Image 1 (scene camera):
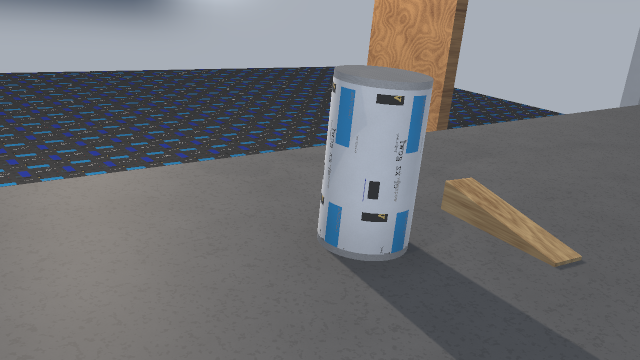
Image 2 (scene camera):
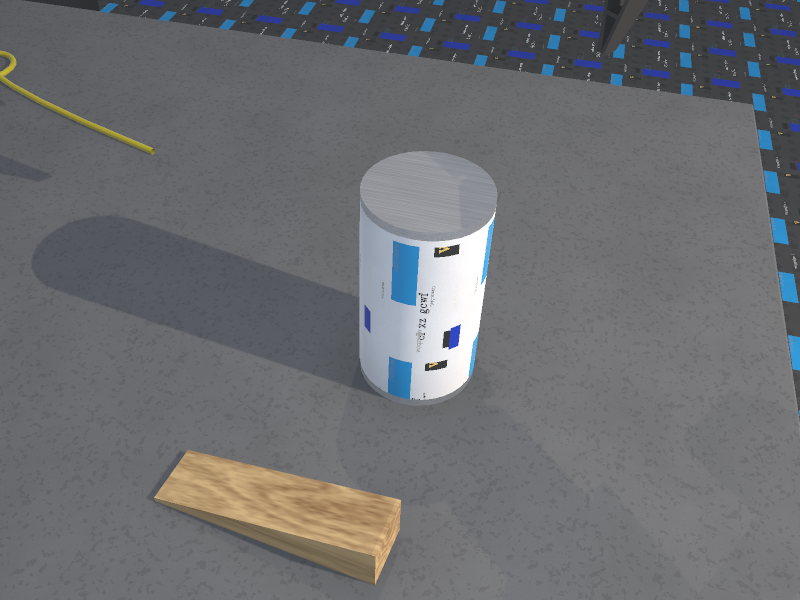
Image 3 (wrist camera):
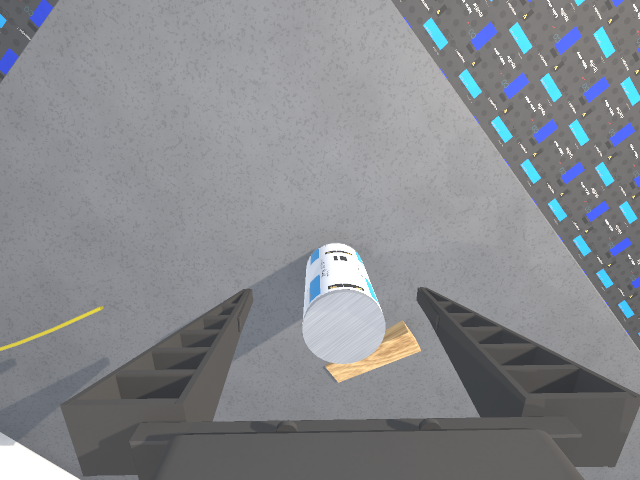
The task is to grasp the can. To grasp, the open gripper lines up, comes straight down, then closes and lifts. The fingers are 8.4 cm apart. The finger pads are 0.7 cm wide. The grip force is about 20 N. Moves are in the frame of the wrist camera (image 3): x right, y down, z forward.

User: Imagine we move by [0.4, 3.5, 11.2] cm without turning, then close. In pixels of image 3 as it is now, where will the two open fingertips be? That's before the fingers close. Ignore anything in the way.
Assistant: [285, 312] and [381, 311]

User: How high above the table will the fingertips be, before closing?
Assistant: 9.5 cm

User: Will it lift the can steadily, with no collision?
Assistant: Yes.

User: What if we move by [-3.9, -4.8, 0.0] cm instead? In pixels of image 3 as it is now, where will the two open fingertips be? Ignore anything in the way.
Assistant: [176, 201] and [340, 200]

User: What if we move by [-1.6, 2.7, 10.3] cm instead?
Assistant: [261, 305] and [360, 304]
